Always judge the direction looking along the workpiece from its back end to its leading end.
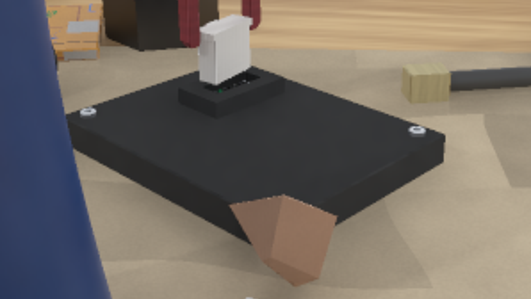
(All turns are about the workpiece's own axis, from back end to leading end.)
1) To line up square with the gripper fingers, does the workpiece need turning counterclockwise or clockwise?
Clockwise
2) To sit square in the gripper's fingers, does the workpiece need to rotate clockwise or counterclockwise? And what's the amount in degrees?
Clockwise, 12°
